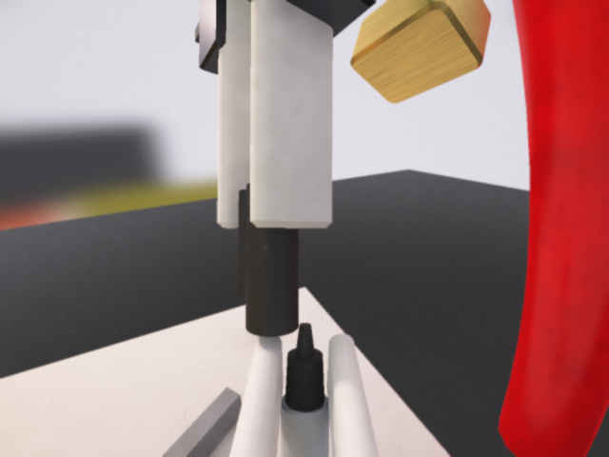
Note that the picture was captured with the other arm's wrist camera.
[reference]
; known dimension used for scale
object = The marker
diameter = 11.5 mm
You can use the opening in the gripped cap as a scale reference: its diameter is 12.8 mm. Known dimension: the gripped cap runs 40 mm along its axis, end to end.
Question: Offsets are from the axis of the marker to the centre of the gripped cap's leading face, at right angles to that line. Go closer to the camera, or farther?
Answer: Farther.
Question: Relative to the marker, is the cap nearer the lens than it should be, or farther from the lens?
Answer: Nearer
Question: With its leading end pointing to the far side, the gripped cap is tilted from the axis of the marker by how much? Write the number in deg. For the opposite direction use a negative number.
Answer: 0
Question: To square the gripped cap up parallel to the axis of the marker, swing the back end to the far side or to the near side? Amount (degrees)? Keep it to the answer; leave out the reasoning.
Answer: 0 deg
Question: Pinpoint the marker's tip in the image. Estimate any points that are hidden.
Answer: (305, 324)
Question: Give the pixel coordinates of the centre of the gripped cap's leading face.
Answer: (272, 327)
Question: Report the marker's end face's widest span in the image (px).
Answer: 12 px
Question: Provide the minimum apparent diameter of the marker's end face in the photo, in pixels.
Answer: 4 px
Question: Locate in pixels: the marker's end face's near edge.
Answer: (305, 326)
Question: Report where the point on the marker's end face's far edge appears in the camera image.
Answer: (304, 322)
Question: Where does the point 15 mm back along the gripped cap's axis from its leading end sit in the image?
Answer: (272, 273)
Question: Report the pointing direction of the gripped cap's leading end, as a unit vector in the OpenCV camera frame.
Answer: [-0.01, 1.00, 0.00]
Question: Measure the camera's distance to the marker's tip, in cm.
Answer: 8.6 cm
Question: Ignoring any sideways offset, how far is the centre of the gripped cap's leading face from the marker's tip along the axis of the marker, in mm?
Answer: 0.2 mm
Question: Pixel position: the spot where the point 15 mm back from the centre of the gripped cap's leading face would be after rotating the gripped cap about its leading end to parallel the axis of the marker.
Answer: (272, 273)
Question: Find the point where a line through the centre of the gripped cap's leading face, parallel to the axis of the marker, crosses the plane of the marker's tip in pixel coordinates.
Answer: (272, 327)
